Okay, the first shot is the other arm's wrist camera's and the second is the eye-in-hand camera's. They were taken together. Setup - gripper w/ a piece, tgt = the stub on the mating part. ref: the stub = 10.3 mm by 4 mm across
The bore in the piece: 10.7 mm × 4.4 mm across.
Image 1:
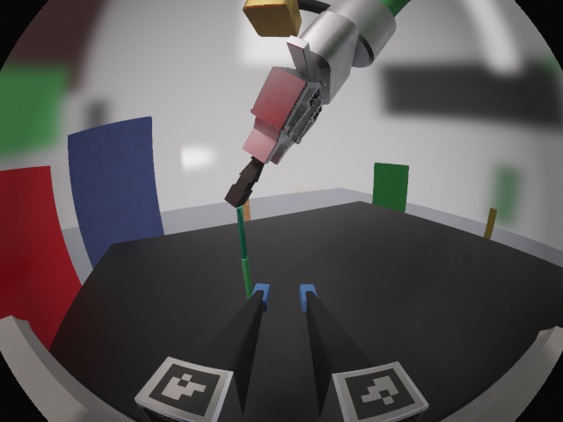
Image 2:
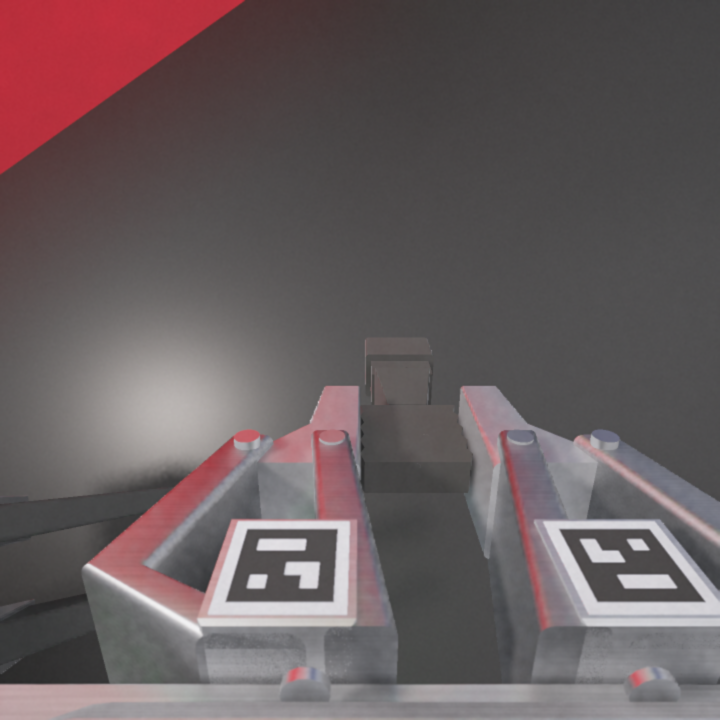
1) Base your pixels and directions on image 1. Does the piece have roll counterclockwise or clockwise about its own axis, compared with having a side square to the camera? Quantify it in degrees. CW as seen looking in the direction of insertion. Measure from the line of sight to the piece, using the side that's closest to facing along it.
17° clockwise
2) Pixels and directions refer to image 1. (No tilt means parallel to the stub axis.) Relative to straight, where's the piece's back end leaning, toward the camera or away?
It's leaning toward the camera.
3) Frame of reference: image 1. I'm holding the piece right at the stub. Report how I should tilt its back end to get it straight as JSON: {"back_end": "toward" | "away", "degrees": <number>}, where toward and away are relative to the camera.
{"back_end": "away", "degrees": 14}
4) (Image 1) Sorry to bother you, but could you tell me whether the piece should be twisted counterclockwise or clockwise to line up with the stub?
Counterclockwise
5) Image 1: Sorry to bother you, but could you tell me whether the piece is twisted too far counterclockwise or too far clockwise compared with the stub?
Clockwise
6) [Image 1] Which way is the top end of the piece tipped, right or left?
It's tipped right.
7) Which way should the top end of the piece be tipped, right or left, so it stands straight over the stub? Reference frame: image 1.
It should be tipped left.
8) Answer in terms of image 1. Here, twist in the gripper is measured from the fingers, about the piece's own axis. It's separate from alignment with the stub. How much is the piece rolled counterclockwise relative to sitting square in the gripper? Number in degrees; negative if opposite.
0
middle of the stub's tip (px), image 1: x=239, y=207
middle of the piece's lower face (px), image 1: x=234, y=201
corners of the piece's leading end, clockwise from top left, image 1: x=223, y=199, x=233, y=196, x=245, y=204, x=235, y=208
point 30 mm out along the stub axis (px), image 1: x=237, y=173
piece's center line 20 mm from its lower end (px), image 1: x=245, y=182
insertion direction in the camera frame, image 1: [0.03, 0.96, 0.27]
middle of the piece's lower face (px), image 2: x=395, y=357
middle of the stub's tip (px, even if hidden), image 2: x=399, y=371
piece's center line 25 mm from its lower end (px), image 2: x=401, y=390
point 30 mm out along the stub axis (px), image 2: x=400, y=349
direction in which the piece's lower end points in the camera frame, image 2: [0.00, -0.37, 0.93]
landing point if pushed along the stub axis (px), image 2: x=395, y=360
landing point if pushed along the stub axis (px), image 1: x=235, y=207
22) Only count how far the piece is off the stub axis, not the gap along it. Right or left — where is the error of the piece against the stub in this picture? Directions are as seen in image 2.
Left
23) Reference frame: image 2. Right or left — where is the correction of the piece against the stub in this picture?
Right
